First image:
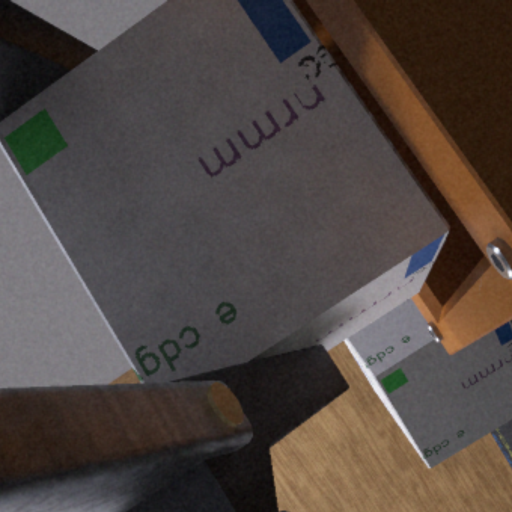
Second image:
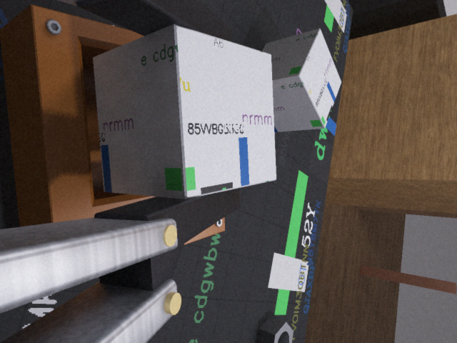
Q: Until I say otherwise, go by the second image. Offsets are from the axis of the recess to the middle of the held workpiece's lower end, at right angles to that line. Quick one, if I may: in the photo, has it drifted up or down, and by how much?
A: Down, 1 mm
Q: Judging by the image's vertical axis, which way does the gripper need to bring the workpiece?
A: Up
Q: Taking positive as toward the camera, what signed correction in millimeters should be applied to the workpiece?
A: -1 mm
